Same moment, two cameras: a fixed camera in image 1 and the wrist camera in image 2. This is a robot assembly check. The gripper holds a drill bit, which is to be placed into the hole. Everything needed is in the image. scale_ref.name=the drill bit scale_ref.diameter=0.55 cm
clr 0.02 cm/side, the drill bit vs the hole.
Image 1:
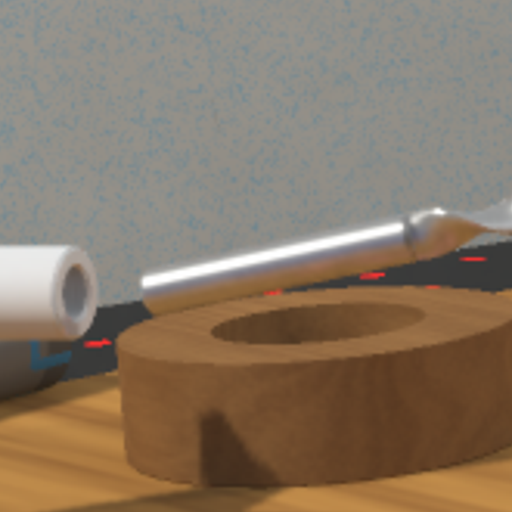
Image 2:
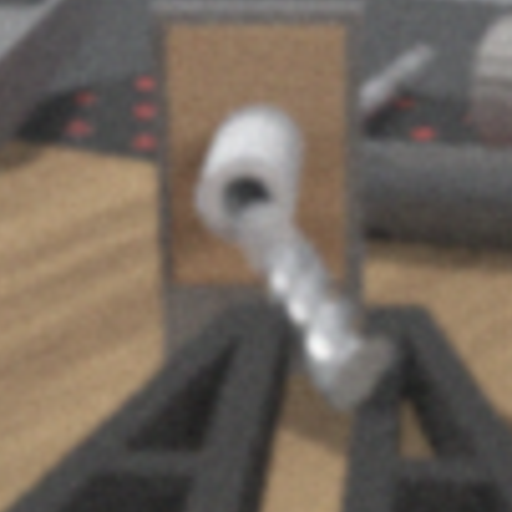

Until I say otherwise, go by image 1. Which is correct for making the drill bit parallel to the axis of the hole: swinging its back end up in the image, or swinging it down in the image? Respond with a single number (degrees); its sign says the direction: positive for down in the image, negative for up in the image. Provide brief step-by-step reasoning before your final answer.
Leading end at (148, 293)
30 mm back along its center line: (393, 241)
If it were straight, that would be at (386, 292)
The difference has a component of 51.9 px up in the image
At about 9.15 px/mm, that's 51.9 / 9.15 = 5.7 mm
Its back end leans asin(5.7 / 30) = 11° that way, so its leading end points down in the image
Final answer: 11

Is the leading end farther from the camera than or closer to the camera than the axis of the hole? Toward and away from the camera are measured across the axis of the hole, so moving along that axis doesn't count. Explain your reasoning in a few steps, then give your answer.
Image 1: leading end at (148, 293), hole at (77, 292)
Image 2: leading end at (262, 228), hole at (245, 201)
Let g be the gap along the axis, d the offset away from image 1's camera, and s the offset downward in image 1
s ≈ 0.1 mm
In image 1 it looks 8.2 mm out along the axis: 0.87 g + 0.5 d = 8.2
In image 2 it looks 2.4 mm across the axis (right is positive): 1.0 d + 0.09 s = 2.4
Solving: g = 8.1 mm, d = 2.4 mm
Final answer: farther

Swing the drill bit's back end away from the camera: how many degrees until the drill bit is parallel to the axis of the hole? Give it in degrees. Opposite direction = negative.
-7
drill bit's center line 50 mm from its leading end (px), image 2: (317, 311)
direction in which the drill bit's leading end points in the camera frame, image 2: [-0.20, 0.03, 0.98]
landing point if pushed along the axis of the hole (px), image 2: (266, 206)
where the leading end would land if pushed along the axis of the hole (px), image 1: (87, 293)

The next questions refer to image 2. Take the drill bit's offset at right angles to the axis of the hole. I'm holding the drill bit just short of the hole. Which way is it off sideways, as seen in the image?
Right.

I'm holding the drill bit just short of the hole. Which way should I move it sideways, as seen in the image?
Left.
